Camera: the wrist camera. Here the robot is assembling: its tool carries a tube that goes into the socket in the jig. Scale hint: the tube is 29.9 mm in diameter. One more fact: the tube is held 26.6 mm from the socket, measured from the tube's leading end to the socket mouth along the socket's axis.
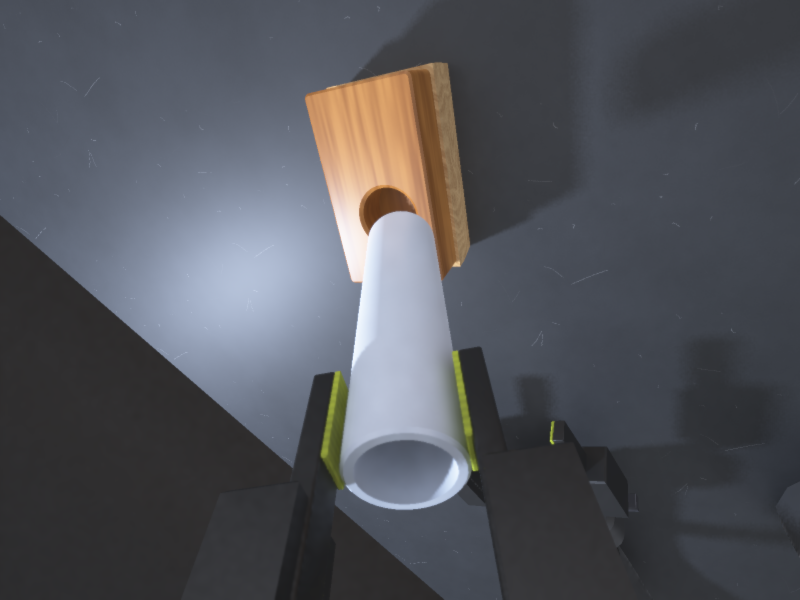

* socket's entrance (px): (388, 217)
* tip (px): (401, 242)
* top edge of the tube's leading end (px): (401, 211)
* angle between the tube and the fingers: 0 degrees
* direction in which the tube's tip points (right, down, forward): [-0.01, -0.55, 0.83]
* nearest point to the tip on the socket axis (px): (365, 235)
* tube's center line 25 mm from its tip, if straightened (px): (377, 264)
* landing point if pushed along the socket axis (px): (421, 223)
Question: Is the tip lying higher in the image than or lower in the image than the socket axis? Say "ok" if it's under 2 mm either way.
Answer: ok
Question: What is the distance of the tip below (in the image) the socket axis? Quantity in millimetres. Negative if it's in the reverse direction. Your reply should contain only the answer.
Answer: 0.8
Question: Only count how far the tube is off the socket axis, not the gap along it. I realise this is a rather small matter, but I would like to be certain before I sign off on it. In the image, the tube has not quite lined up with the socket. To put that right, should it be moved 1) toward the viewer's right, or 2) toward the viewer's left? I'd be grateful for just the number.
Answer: 2
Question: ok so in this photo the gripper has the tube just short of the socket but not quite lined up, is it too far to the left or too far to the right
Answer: too far to the right
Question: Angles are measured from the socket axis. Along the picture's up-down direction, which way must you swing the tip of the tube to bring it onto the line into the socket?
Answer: Downward
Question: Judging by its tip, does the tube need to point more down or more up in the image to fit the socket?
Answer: down
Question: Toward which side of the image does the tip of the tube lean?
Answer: Left
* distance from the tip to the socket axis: 18.2 mm
